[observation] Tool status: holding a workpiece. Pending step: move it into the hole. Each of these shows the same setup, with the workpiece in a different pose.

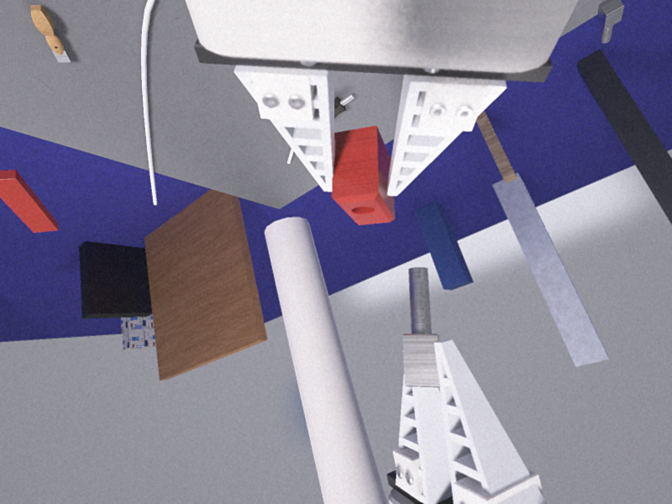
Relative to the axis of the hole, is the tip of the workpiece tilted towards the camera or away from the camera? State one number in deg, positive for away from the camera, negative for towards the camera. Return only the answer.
0
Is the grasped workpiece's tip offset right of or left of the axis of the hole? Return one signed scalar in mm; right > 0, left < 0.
23

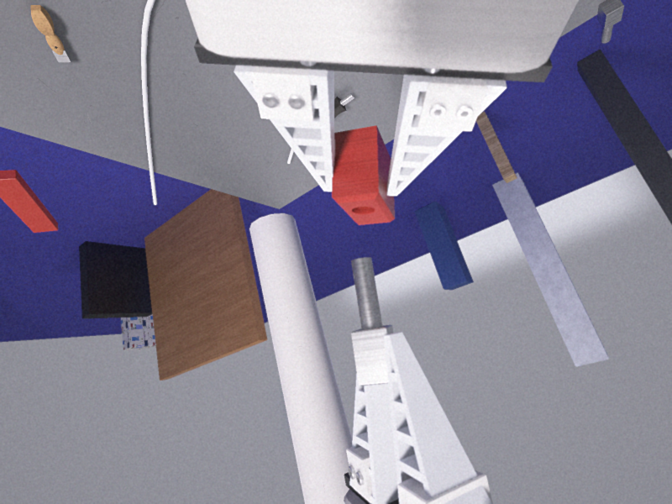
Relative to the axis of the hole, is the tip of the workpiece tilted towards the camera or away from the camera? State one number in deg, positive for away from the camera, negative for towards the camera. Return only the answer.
-4
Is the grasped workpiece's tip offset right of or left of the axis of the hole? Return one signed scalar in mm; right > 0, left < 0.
-1

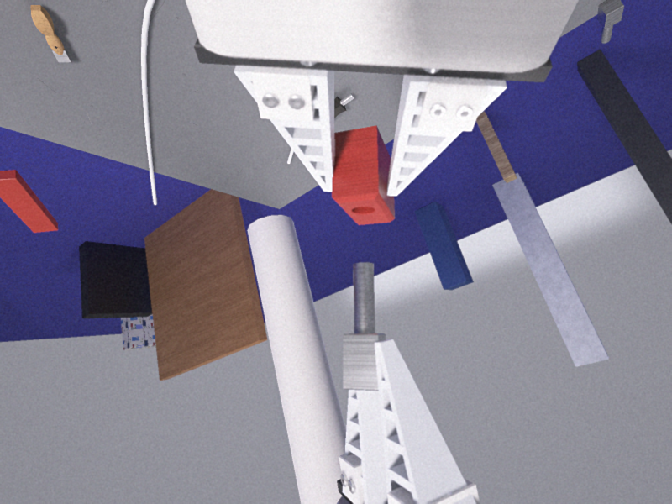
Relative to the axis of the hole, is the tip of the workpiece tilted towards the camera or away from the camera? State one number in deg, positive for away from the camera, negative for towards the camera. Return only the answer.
-1
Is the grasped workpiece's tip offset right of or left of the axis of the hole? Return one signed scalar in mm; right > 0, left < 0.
0

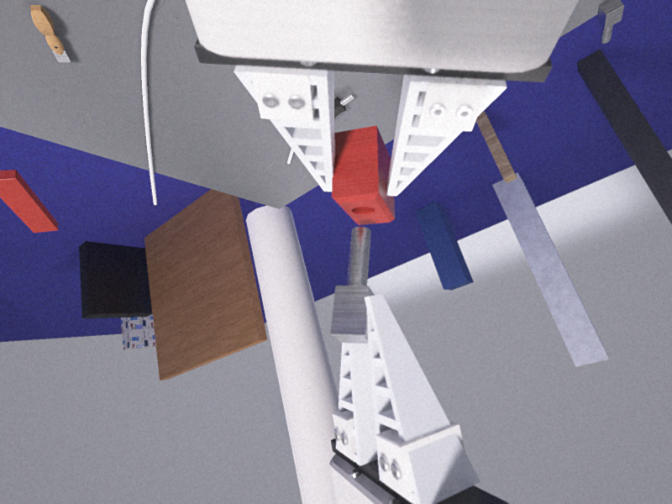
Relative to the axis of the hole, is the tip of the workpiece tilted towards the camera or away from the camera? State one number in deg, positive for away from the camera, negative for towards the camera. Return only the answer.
11
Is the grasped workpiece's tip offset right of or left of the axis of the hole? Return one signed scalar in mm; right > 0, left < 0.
-1

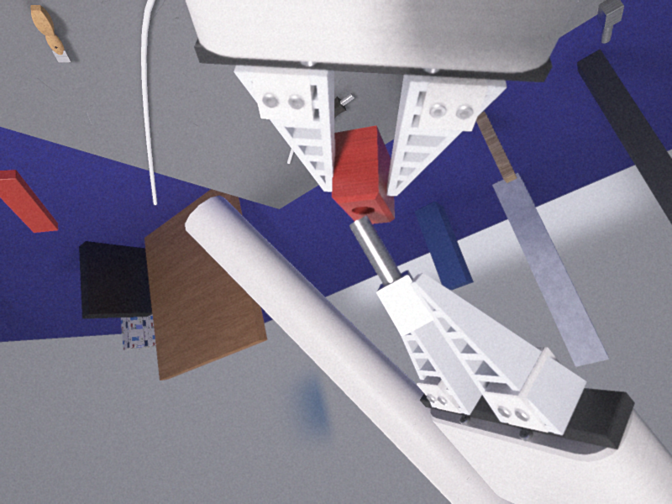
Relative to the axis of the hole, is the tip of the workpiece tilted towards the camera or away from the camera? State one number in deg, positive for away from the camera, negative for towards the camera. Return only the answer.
-14
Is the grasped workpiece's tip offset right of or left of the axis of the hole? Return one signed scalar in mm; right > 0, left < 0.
-2

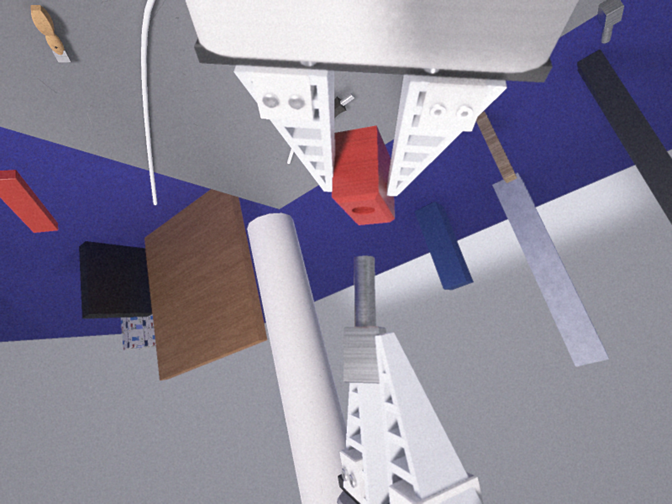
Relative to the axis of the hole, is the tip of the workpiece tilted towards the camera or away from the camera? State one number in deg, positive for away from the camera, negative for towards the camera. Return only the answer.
0
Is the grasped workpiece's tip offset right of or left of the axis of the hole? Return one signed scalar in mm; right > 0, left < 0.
0

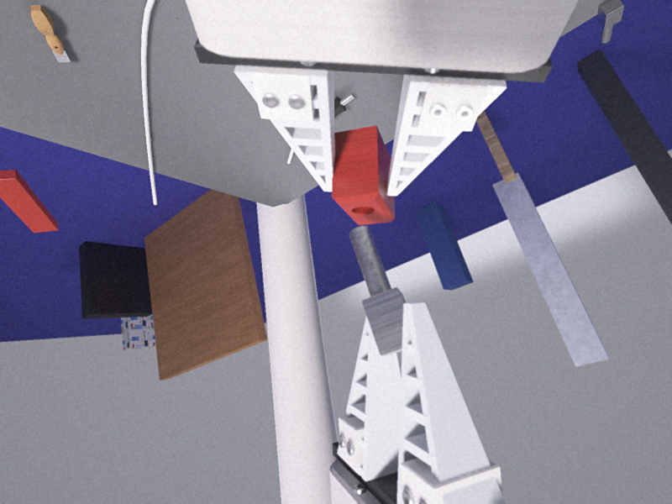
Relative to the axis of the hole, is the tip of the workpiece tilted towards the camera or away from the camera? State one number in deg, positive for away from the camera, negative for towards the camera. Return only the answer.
7
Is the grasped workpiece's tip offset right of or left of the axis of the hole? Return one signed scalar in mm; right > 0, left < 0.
-2

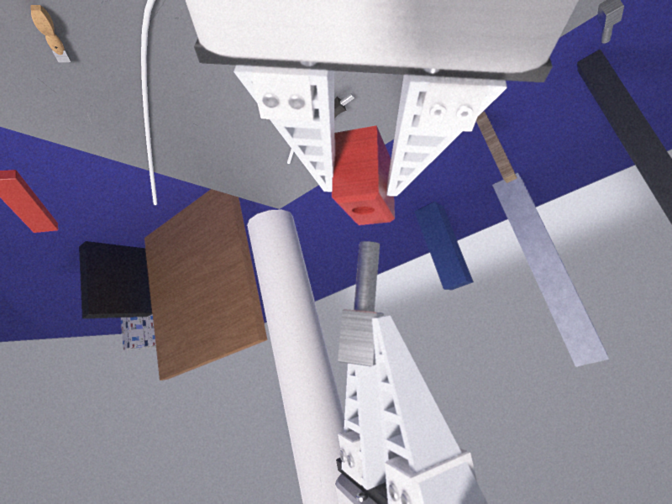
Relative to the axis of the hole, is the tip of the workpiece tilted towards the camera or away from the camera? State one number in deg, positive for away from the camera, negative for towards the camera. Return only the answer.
-4
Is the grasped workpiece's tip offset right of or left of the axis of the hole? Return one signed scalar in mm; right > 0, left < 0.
2
